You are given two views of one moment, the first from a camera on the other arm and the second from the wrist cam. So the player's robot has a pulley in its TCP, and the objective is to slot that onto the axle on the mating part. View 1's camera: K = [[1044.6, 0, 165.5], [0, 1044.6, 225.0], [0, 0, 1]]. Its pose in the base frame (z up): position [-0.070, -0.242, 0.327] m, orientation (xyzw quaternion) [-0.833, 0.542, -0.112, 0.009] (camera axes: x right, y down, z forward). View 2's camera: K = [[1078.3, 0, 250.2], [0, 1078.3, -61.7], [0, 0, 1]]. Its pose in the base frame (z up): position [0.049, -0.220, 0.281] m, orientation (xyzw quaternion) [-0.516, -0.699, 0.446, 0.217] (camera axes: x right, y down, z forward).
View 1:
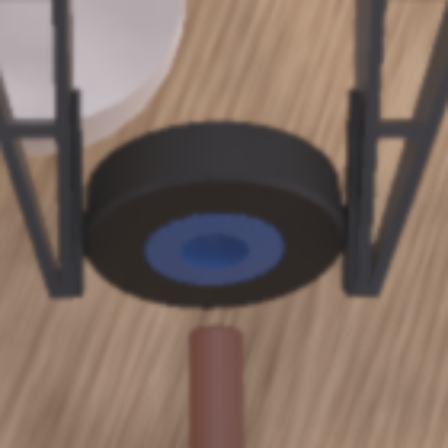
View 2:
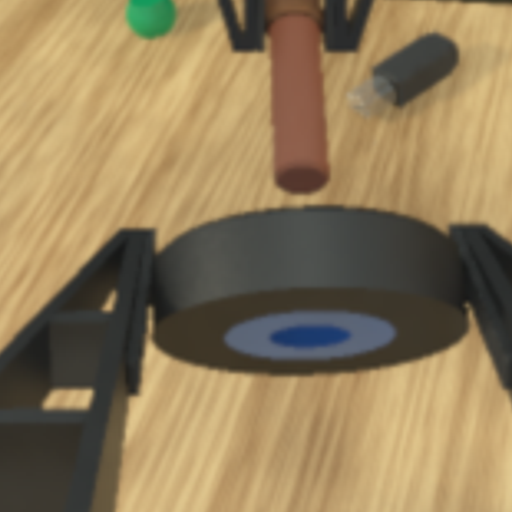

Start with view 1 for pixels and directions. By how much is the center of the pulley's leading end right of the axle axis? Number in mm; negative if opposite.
0
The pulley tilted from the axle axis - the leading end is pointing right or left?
Right
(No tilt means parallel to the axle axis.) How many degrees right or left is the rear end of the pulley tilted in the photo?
2° left.
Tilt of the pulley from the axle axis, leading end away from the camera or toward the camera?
Toward
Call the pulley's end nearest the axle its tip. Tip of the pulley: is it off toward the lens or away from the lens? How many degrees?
Toward the lens, 13°
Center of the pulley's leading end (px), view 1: [214, 251]
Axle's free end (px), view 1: [215, 330]
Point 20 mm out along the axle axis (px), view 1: [214, 204]
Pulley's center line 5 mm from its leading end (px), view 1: [213, 224]
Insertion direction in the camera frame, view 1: [-0.01, 0.95, -0.32]
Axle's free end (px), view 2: [301, 181]
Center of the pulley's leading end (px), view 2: [306, 260]
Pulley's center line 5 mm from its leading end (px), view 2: [308, 298]
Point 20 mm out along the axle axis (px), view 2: [308, 312]
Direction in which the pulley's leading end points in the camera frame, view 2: [-0.02, -0.82, 0.58]
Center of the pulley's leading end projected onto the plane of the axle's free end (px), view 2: [302, 182]
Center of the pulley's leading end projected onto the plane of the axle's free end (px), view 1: [215, 331]
